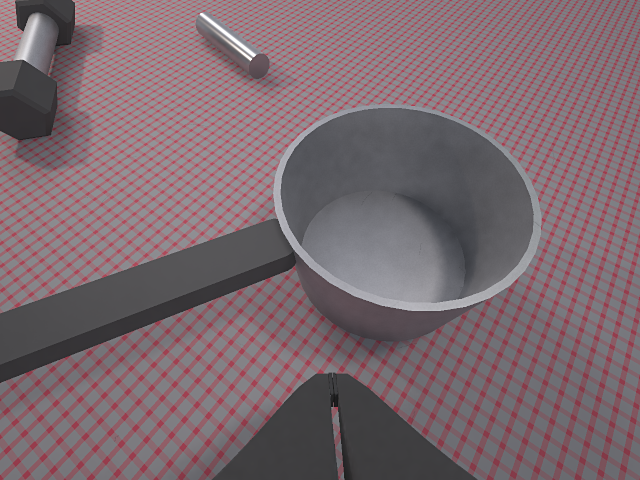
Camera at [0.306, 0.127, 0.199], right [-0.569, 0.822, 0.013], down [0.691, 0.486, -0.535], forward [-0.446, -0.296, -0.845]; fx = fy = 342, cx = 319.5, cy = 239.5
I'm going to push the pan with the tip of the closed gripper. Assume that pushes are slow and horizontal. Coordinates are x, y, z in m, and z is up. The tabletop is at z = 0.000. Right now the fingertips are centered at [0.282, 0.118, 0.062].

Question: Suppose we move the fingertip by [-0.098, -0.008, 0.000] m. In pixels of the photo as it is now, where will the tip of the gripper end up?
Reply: [425, 202]

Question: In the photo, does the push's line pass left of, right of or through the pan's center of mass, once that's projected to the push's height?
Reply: Right of it

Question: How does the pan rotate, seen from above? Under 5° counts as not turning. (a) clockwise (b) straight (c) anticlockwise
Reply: c

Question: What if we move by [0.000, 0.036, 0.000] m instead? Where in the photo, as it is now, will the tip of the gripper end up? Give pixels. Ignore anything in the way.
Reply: [418, 441]

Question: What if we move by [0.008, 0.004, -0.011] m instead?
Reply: [326, 407]

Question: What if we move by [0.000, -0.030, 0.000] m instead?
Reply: [270, 333]
